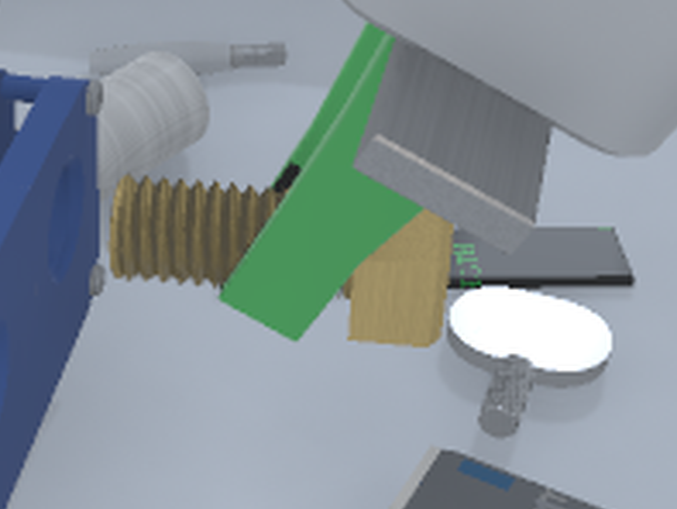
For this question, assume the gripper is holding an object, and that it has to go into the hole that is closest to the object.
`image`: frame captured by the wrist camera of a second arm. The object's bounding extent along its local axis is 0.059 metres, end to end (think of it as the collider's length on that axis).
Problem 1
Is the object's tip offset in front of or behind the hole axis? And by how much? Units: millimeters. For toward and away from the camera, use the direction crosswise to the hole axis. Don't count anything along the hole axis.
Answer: Unclear from this view: probably between 5.0 mm in front and 7.0 mm behind. I'd look again from closer, or from another side.
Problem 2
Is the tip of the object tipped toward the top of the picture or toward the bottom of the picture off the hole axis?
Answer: Down
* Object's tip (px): [118, 226]
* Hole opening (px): [66, 219]
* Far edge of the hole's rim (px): [78, 220]
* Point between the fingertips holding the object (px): [274, 274]
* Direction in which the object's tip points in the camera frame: [-0.97, -0.09, 0.20]
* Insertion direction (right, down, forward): [-0.96, -0.16, 0.23]
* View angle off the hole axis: 76.6°
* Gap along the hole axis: 10.0 mm
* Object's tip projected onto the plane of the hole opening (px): [66, 218]
